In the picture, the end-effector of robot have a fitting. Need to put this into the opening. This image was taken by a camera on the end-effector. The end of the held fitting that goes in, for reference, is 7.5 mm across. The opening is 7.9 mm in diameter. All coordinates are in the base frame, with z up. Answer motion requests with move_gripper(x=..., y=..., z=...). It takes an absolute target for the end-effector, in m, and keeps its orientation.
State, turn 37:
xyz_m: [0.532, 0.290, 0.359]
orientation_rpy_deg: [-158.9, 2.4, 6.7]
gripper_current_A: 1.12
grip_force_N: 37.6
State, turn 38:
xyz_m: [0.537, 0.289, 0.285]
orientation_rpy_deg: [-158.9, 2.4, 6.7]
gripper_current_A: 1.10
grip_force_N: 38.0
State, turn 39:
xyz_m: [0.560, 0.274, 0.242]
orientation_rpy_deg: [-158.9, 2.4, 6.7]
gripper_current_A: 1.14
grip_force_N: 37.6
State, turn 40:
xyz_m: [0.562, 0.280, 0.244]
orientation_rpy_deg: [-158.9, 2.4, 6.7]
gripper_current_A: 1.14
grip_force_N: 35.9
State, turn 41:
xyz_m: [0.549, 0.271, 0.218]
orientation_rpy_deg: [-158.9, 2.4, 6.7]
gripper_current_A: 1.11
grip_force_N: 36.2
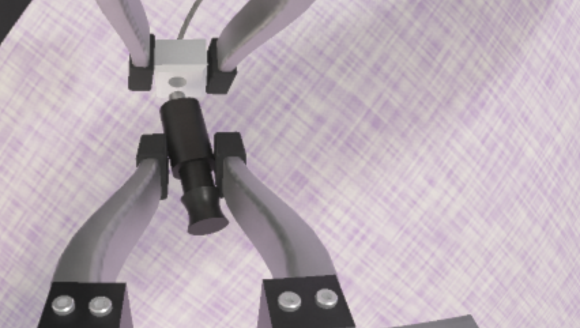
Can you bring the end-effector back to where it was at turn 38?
move_gripper(x=0.537, y=0.289, z=0.285)

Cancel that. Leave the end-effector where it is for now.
move_gripper(x=0.549, y=0.271, z=0.218)
